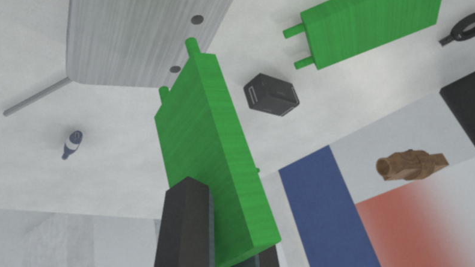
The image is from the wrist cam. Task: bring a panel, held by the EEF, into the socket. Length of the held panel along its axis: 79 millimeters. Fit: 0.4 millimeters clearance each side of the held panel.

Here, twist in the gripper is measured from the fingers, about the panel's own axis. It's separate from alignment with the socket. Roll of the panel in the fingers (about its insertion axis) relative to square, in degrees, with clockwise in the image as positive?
-18°
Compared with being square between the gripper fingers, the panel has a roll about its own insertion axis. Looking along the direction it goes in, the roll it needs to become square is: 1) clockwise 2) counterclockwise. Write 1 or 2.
1
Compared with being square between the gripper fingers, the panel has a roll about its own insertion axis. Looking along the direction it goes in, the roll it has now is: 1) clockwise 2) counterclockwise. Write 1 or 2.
2
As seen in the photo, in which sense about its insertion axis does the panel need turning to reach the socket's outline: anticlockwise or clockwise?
anticlockwise
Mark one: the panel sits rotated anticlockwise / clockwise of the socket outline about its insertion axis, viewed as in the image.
clockwise
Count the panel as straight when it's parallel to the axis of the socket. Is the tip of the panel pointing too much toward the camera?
Yes
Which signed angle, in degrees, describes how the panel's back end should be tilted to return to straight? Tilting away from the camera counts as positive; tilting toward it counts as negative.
-2°
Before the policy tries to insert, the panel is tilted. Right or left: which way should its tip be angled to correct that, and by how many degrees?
Right, 3 degrees
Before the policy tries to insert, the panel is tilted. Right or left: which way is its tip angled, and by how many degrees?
Left, 3 degrees
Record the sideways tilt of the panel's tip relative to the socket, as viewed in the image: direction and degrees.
Left, 3°
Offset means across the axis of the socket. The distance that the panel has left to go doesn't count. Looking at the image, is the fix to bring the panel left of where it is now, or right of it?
The fix is to bring it right.
